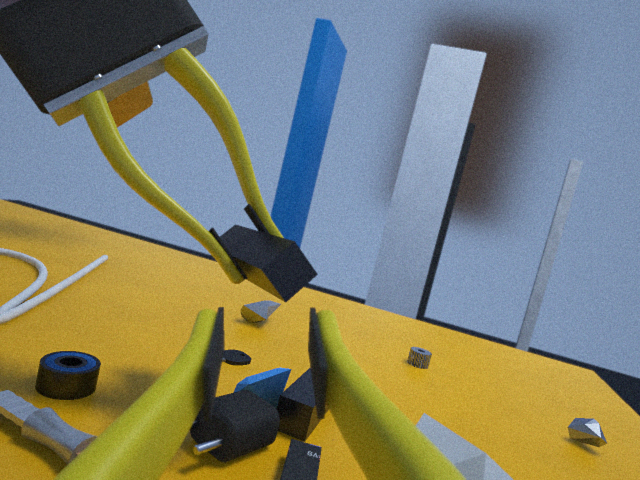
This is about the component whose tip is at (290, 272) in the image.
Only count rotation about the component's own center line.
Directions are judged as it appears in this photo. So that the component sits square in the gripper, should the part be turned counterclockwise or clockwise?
clockwise
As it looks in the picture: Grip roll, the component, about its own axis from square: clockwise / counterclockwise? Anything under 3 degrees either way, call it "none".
counterclockwise
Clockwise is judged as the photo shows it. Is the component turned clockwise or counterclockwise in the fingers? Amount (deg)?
counterclockwise, 5.0 degrees
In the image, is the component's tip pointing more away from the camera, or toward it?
toward
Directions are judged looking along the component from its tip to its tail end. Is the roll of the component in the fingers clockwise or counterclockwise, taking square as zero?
counterclockwise
